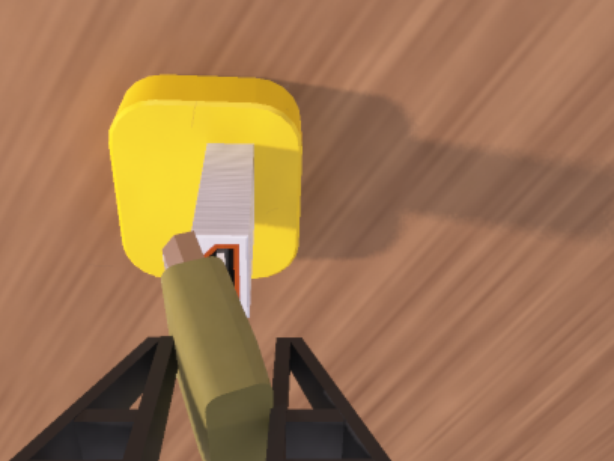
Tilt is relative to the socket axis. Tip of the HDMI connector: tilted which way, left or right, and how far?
20° to the left
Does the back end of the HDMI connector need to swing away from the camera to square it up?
No
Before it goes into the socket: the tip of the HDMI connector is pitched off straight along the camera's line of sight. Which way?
Toward the lens
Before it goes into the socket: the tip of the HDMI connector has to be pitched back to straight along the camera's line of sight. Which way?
Away from the lens
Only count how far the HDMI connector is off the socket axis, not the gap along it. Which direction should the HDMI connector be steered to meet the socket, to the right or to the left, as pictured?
It should be steered to the right.
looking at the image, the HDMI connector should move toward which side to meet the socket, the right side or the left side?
the right side
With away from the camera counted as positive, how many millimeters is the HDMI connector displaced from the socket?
-19 mm
